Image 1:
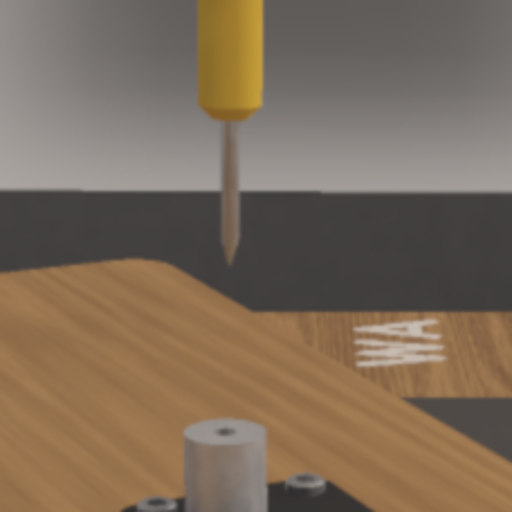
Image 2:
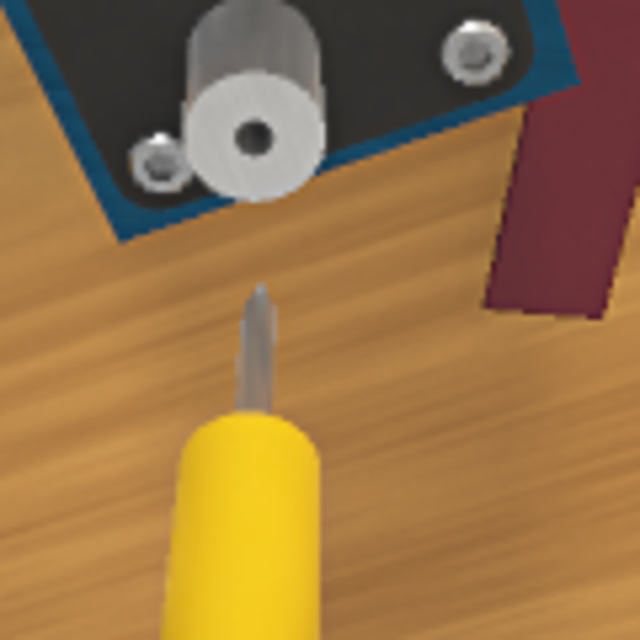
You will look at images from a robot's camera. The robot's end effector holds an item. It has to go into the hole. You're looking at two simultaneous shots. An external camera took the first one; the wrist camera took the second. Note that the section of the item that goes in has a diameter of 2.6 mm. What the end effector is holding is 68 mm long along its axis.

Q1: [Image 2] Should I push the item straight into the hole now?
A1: No. Tilt the item's tail end 2° to the right, pivoting on its leading end. Shift the item 1 mm away from the viewer. Then slide it straight in.
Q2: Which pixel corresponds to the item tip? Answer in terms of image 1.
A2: [229, 265]
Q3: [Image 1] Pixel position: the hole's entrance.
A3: [225, 431]
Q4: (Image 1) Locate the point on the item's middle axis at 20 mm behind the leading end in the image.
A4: [229, 127]
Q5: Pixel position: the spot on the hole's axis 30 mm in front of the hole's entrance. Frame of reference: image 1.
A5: [222, 234]
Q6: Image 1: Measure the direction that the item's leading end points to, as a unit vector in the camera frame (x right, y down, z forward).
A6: [-0.03, 0.95, 0.30]
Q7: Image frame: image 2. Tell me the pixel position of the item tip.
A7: [261, 285]
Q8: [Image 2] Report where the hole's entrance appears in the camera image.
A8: [254, 138]
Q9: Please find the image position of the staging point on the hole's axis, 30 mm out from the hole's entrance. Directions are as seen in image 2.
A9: [257, 329]
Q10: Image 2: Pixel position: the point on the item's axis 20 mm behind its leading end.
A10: [251, 441]
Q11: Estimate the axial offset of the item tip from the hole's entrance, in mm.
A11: 26
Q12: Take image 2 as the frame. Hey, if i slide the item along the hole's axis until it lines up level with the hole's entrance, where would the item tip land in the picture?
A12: [258, 128]
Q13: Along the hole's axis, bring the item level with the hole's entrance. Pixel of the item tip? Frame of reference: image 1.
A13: [231, 432]
